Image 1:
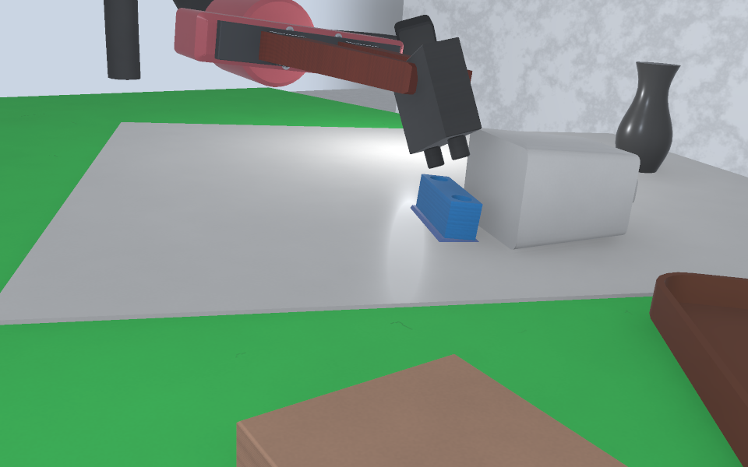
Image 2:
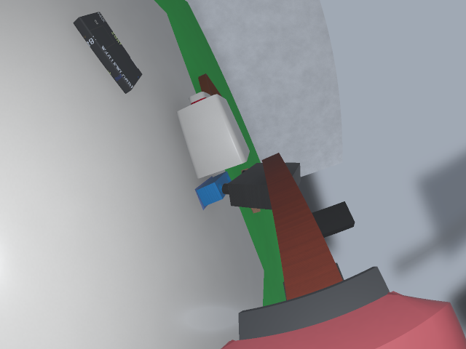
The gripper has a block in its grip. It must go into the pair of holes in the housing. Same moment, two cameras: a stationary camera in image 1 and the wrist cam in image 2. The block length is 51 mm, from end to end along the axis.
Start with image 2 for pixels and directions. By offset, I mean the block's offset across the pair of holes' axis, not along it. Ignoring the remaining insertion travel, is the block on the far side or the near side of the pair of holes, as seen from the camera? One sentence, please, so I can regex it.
It is on the near side.

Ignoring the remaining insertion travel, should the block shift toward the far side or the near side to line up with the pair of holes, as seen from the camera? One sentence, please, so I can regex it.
It should shift toward the far side.

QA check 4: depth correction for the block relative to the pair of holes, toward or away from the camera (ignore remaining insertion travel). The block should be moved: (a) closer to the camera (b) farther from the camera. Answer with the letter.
b

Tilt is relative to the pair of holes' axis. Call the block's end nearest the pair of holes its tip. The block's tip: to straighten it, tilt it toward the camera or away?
Toward, by 17°.

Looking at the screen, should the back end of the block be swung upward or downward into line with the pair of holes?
upward

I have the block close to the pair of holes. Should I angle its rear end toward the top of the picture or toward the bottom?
Top

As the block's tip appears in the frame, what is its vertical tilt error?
Tip tilted up

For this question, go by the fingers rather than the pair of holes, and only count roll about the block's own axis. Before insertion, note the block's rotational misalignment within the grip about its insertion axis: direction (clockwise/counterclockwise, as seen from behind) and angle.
Clockwise, 22°

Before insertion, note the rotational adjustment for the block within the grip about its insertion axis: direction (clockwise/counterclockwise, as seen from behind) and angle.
Counterclockwise, 22°

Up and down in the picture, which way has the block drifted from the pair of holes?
Down
